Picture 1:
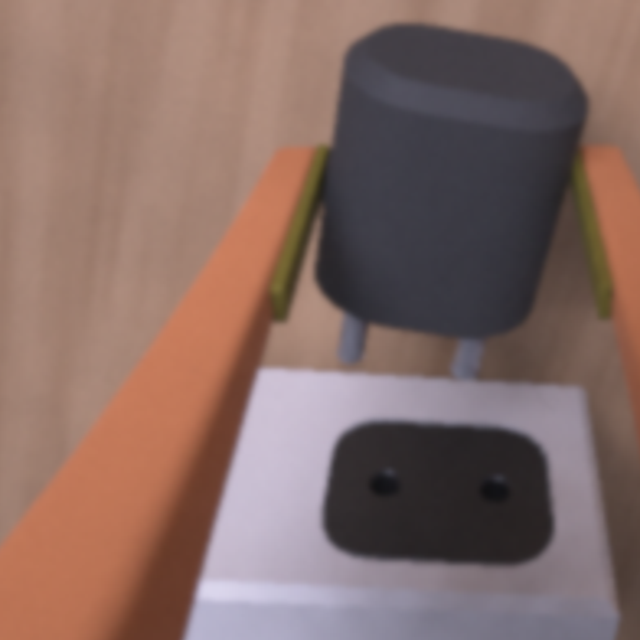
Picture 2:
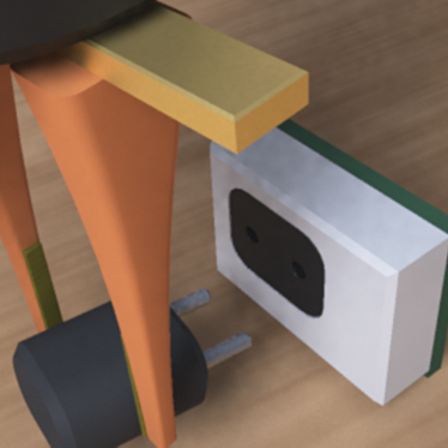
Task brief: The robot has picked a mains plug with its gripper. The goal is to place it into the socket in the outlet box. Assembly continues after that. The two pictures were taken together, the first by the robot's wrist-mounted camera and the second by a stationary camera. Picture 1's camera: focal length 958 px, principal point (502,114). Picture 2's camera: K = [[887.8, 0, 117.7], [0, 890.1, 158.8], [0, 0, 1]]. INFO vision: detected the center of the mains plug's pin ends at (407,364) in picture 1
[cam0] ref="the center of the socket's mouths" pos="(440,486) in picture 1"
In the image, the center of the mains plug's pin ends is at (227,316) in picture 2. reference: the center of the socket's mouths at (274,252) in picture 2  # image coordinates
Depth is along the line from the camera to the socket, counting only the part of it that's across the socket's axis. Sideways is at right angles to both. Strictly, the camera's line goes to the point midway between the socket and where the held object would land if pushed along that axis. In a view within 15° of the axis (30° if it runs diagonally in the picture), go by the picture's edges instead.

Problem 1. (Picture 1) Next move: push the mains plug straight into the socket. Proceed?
Not yet. Tilt the mains plug's tail end 6 degrees left and 2 degrees farther from the camera, pivoting on its tip. Move the mains plug 7 mm right and 3 mm closer to the camera. Then push it straight in.

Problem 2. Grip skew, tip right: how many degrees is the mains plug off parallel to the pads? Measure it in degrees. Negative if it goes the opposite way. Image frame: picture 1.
-11

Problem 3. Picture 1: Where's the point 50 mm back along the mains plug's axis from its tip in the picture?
(463,99)

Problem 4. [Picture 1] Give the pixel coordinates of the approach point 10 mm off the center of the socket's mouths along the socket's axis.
(444,442)

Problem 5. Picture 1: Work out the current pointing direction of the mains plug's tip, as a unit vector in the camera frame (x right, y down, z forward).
[-0.20, 0.87, 0.46]

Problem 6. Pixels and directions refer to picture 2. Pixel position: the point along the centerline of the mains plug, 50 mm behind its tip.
(59,397)

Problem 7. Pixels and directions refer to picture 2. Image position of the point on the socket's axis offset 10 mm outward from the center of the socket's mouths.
(247,269)

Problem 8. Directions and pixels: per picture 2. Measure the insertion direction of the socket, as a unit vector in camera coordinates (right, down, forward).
[0.81, -0.43, 0.39]

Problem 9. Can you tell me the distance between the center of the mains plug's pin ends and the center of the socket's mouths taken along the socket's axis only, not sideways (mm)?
24 mm

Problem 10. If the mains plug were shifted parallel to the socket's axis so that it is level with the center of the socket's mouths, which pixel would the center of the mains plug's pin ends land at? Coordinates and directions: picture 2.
(292,273)

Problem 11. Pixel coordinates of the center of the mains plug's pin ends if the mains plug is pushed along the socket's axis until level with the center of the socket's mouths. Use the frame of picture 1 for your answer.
(399,471)
